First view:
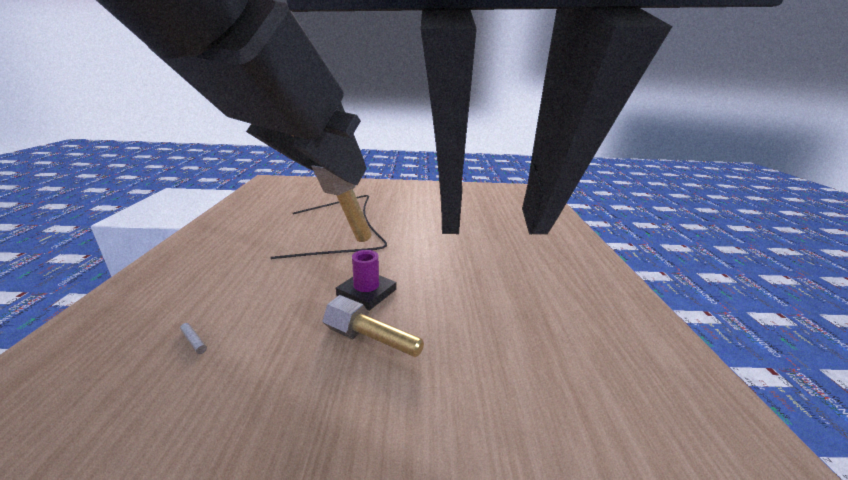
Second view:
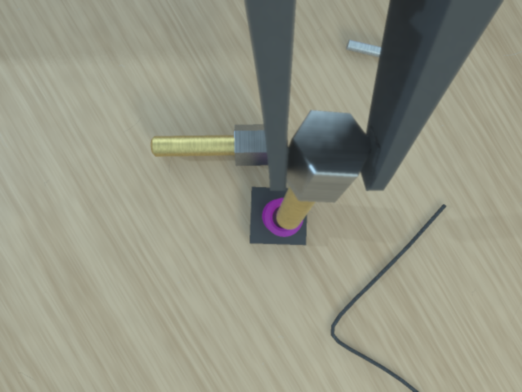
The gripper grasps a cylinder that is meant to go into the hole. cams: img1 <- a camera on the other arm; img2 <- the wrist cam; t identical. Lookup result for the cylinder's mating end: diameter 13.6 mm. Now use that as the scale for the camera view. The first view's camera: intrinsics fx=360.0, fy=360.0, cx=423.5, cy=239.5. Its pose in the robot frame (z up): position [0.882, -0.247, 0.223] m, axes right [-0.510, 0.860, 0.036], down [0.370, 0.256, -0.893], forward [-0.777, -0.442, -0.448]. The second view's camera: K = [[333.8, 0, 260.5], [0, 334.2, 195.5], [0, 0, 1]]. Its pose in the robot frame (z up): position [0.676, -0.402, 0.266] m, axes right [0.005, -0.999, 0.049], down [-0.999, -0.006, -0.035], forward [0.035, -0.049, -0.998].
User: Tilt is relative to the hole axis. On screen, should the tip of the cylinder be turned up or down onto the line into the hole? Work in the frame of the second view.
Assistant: up
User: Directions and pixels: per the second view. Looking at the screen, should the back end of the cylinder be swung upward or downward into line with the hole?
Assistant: downward
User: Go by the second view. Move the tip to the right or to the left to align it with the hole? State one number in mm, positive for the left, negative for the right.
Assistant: 0.1
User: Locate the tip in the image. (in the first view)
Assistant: [364, 237]
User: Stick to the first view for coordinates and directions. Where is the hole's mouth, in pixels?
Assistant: [365, 256]
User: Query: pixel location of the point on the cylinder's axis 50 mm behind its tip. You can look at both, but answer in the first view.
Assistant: [343, 189]
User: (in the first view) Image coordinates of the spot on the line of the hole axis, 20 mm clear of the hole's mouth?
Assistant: [364, 235]
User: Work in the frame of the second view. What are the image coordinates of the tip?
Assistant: [288, 218]
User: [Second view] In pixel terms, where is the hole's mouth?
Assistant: [284, 217]
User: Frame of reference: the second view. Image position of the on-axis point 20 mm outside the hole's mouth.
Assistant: [288, 218]
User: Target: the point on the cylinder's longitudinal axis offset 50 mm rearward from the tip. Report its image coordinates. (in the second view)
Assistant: [311, 178]
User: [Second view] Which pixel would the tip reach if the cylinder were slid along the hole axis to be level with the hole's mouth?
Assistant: [284, 217]
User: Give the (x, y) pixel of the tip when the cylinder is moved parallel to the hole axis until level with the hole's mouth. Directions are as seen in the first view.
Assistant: [365, 256]
